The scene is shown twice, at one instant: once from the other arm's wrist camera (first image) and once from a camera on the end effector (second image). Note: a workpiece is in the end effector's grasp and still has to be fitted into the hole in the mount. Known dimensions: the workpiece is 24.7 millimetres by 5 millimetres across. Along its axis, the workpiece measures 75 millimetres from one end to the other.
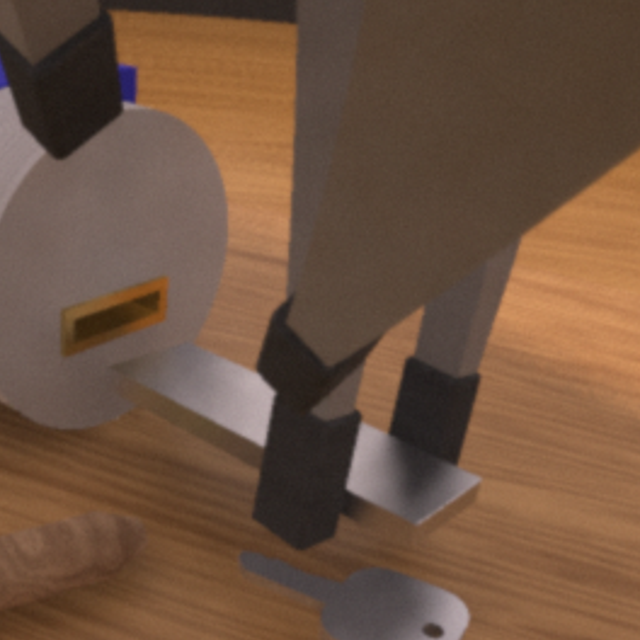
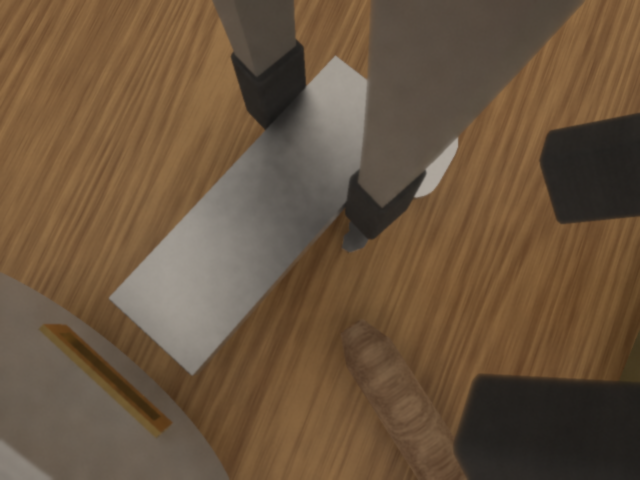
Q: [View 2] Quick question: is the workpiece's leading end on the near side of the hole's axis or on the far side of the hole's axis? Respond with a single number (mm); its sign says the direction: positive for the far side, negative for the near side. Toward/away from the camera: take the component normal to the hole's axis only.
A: 8
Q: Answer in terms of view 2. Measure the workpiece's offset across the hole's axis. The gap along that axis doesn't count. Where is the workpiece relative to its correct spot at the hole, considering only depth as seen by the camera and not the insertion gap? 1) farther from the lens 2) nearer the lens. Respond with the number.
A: 1
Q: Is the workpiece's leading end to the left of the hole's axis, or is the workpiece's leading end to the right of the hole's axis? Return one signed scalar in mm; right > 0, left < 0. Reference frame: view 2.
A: 1
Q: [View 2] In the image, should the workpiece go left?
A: Yes
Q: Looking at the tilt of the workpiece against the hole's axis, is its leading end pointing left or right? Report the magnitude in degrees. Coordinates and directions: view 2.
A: 0 deg
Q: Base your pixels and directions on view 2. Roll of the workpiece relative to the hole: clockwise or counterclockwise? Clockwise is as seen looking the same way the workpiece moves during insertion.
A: clockwise
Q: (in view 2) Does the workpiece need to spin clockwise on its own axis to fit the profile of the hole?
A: no
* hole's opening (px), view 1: (118, 315)
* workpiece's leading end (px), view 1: (147, 364)
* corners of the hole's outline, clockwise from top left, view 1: (74, 319), (159, 290), (158, 312), (74, 343)
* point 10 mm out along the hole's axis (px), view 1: (150, 330)
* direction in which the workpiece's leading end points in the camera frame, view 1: [-0.72, -0.36, 0.59]
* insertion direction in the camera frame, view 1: [-0.72, -0.36, 0.60]
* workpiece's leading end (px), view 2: (152, 337)
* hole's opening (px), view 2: (110, 375)
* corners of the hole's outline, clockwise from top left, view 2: (58, 332), (70, 332), (161, 416), (154, 421)
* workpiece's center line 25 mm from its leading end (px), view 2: (231, 250)
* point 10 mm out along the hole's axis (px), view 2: (146, 336)
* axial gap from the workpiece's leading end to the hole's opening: 9 mm
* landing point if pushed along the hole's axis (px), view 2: (122, 370)
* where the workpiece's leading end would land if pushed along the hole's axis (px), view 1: (118, 349)
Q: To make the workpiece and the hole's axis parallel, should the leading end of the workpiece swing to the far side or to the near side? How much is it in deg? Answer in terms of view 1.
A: 0 deg
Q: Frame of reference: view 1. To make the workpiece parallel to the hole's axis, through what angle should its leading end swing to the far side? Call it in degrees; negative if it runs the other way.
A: 0
